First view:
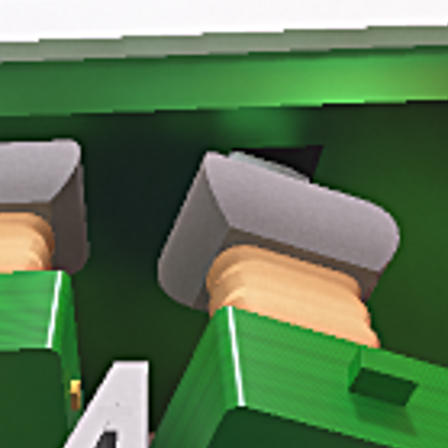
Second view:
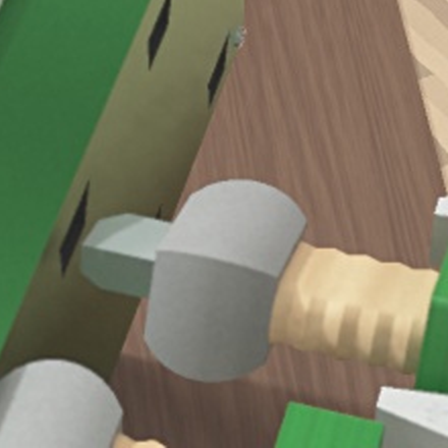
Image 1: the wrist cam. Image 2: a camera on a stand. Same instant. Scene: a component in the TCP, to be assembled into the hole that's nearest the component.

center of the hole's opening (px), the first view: (277, 168)
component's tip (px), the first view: (258, 171)
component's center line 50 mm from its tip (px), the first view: (300, 362)
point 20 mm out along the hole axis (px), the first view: (293, 229)
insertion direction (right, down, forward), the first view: [-0.01, -0.39, 0.92]
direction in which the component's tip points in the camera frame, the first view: [0.00, -0.38, 0.92]
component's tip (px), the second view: (88, 247)
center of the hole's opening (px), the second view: (74, 232)
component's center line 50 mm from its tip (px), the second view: (374, 311)
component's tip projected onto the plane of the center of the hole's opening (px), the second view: (67, 242)
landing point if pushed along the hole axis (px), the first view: (256, 161)
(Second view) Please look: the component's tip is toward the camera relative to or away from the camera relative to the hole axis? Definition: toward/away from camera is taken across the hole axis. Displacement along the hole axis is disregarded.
toward
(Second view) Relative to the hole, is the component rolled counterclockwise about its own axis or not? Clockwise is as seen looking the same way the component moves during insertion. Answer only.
no
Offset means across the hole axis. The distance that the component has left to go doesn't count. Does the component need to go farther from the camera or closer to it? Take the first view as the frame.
Farther from the camera, by 3 mm.
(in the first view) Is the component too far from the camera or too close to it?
Too close to the camera, by 3 mm.
